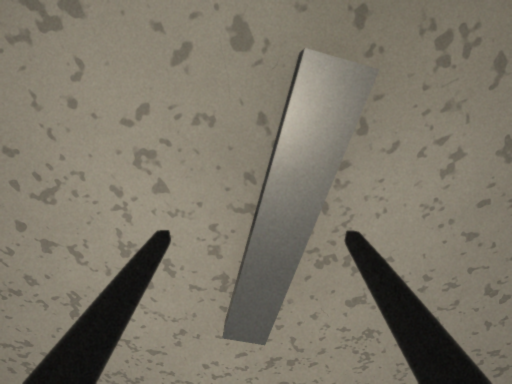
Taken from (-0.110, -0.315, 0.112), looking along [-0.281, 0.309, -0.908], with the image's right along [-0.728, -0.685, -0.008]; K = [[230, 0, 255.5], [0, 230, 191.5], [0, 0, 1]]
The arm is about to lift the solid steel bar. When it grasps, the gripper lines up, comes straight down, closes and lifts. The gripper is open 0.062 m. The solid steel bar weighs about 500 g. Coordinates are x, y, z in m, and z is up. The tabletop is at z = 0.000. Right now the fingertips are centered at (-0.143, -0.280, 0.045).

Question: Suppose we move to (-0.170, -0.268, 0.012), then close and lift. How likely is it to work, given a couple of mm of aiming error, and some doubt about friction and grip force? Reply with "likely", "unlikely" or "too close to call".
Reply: too close to call

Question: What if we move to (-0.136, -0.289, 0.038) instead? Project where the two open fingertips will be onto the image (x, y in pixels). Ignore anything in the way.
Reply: (175, 198) and (347, 198)

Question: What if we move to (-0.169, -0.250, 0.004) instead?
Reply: (201, 250) and (307, 251)

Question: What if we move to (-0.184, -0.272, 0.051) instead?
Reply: (239, 317) and (397, 318)

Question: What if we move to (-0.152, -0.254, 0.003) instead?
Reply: (183, 229) and (292, 229)
